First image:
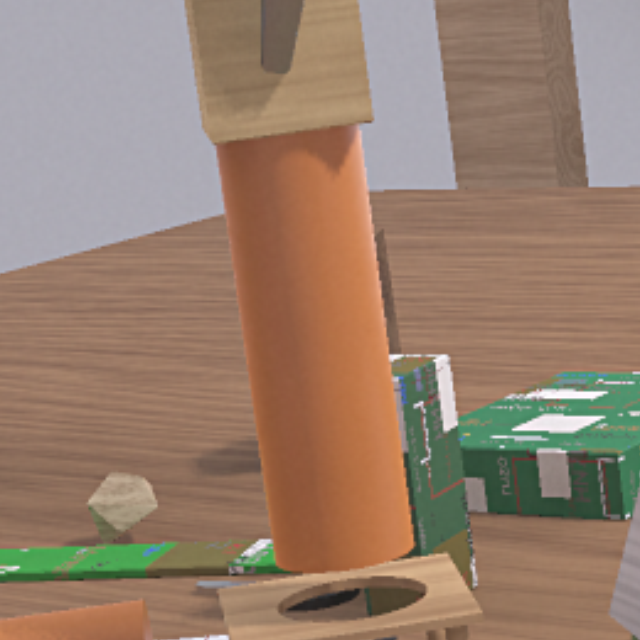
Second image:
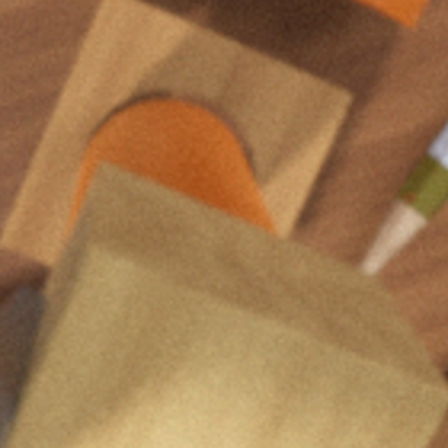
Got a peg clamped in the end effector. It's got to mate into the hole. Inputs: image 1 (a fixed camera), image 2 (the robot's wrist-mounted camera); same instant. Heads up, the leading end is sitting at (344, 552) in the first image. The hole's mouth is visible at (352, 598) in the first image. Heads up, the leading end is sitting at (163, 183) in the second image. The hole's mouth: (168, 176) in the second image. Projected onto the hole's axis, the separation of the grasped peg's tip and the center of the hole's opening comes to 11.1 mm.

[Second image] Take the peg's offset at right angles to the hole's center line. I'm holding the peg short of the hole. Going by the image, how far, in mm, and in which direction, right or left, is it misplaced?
1.0 mm, left
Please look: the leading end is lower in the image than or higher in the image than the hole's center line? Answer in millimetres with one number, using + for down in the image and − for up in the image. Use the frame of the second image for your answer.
-0.9
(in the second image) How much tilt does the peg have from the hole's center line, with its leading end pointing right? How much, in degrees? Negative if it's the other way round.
0
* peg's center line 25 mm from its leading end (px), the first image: (329, 443)
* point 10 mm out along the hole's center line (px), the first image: (346, 555)
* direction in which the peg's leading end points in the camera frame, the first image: [0.13, 0.96, 0.23]
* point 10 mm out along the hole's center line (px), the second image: (169, 187)
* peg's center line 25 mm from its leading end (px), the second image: (166, 214)
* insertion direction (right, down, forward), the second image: [-0.06, -0.18, 0.98]
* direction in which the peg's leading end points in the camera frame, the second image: [-0.06, -0.18, 0.98]
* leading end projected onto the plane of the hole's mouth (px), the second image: (162, 172)
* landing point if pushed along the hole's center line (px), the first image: (351, 600)
